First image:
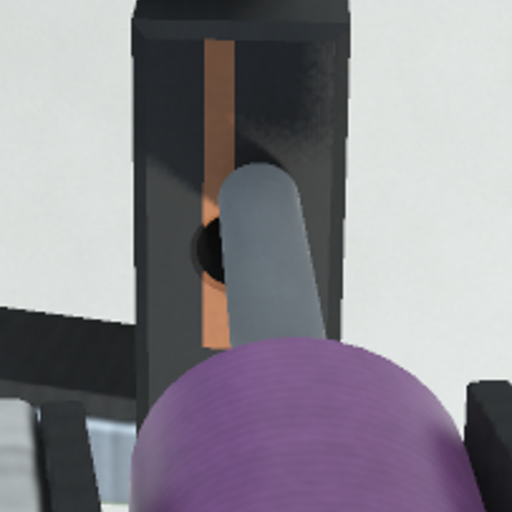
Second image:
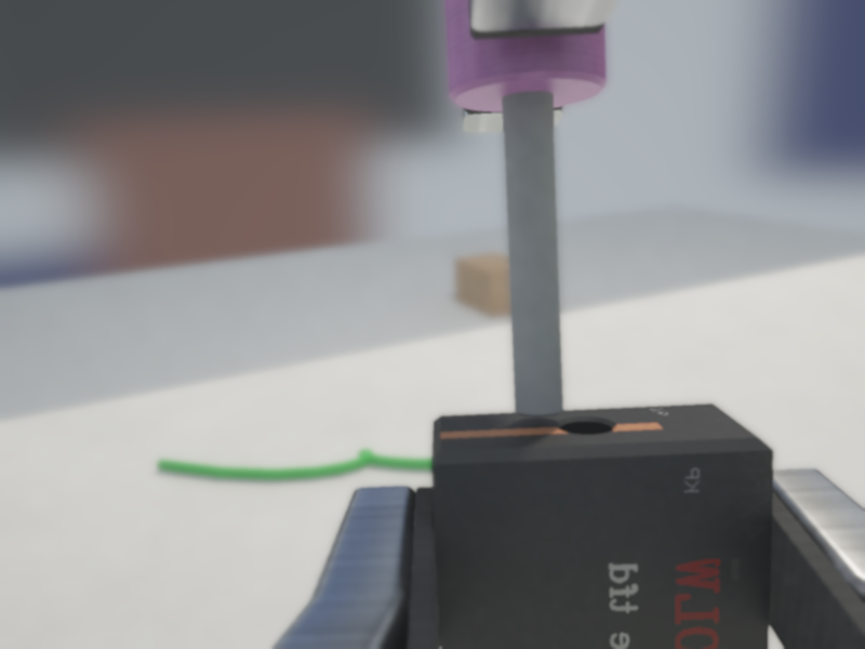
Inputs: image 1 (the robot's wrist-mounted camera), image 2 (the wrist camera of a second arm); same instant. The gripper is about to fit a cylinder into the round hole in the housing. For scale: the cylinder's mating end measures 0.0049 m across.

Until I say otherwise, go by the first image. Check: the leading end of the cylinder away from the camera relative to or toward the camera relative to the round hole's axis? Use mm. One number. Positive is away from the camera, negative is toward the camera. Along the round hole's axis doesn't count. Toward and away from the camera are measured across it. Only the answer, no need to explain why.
-4

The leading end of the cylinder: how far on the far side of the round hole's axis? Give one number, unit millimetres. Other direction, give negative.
-4

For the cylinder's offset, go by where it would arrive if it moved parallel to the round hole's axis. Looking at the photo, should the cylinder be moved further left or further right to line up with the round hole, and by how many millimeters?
Further left, 1 mm

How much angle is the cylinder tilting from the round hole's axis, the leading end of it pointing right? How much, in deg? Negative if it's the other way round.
-4
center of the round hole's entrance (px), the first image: (236, 253)
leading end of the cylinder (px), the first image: (258, 197)
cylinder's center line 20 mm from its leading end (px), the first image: (280, 359)
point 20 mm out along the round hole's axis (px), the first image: (225, 420)
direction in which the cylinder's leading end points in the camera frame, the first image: [0.14, -0.32, 0.94]
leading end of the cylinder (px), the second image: (539, 412)
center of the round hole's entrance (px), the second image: (586, 425)
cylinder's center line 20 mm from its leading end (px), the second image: (531, 210)
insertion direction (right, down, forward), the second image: [0.05, 0.99, 0.16]
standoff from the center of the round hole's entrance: 1 mm
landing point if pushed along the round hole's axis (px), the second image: (539, 423)
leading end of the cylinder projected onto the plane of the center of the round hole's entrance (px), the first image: (258, 190)

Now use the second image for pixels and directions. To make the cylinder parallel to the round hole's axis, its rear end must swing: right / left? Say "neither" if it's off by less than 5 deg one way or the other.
neither

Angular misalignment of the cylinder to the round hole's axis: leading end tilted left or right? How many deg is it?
1 deg right

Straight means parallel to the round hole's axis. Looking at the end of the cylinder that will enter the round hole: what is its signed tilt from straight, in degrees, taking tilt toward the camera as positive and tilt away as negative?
4°

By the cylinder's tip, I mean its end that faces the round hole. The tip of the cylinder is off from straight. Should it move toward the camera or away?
away
